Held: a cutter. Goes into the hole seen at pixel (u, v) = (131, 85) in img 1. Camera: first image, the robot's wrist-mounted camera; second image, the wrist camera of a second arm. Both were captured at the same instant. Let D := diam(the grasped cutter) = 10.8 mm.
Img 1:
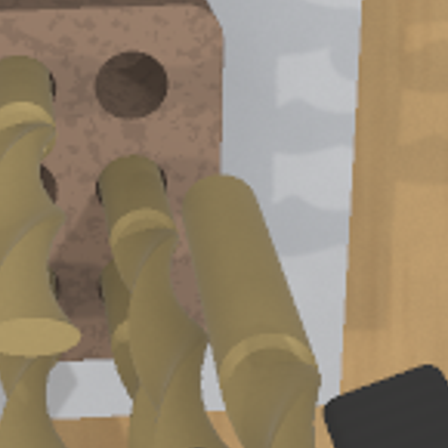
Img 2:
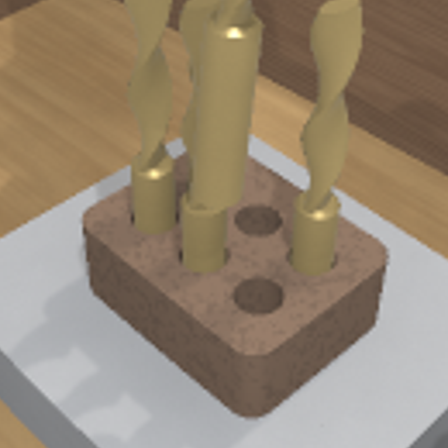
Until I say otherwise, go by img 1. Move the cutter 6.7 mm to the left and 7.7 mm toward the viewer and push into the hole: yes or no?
No. Tilt the cutter's rear end 2° to the right and 3° away from the viewer, pivoting on its leading end. Then make that move, and push it straight in.
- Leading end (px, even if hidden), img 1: [218, 206]
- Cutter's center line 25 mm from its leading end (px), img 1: [245, 298]
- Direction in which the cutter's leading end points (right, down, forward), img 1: [0.00, -0.26, 0.96]
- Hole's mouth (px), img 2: [258, 296]
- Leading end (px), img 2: [217, 195]
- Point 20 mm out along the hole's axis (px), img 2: [261, 233]
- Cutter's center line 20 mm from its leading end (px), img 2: [224, 117]
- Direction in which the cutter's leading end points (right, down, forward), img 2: [-0.16, 0.73, 0.66]
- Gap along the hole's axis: 32.9 mm
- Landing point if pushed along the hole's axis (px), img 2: [216, 302]
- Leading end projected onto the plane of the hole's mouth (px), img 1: [183, 113]
